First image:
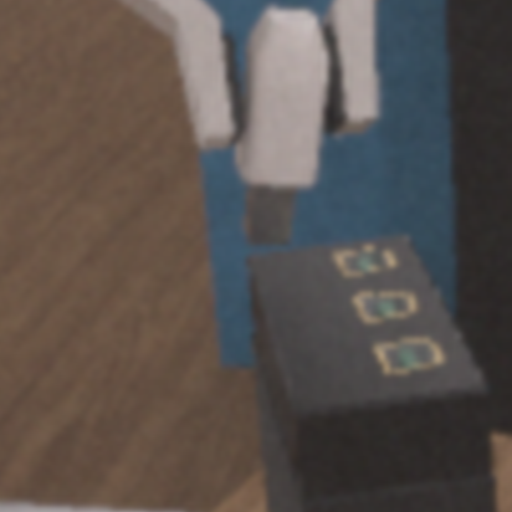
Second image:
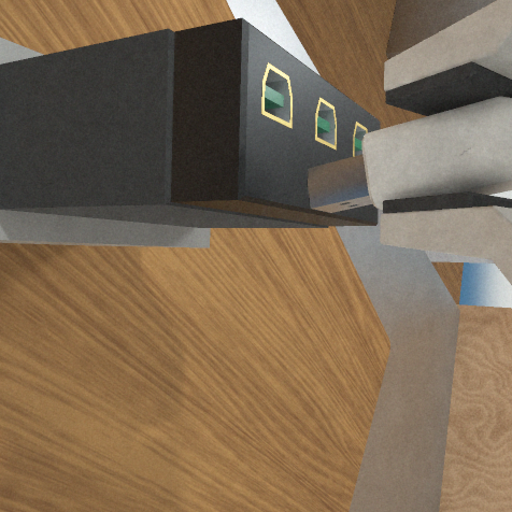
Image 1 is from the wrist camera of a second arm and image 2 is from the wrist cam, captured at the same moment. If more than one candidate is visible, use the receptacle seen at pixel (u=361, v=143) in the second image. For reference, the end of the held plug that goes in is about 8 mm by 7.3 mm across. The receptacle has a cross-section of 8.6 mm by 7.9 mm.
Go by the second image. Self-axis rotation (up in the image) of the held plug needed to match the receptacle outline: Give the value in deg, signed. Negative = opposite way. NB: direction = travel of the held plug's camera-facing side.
0
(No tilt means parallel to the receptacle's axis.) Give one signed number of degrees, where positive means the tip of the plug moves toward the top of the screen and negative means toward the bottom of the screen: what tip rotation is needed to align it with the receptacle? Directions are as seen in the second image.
10
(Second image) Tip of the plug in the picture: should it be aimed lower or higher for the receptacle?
higher
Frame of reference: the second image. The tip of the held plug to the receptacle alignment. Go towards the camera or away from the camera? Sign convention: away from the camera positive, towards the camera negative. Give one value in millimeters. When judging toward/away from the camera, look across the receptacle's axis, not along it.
39.7
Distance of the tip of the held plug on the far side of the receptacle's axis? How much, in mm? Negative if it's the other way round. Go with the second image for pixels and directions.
-39.7
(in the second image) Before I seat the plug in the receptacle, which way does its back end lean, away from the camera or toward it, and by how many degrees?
Away from the camera, by 3 degrees.
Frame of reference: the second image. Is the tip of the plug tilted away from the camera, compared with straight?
No
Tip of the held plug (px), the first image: [266, 237]
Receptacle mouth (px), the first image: [409, 355]
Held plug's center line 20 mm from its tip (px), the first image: [279, 128]
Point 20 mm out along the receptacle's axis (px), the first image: [404, 237]
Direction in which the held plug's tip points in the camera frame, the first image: [-0.12, 0.85, 0.52]
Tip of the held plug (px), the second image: [317, 191]
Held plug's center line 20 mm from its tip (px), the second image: [424, 165]
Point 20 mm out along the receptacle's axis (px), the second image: [438, 137]
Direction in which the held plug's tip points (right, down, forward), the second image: [-0.91, 0.16, 0.39]
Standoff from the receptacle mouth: 7.5 mm
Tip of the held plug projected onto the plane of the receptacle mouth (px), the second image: [281, 192]
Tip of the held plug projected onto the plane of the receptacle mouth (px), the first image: [270, 277]
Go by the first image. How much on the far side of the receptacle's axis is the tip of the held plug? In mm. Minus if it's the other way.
34.3
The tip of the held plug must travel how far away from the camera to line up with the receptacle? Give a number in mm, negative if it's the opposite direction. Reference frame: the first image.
-34.3
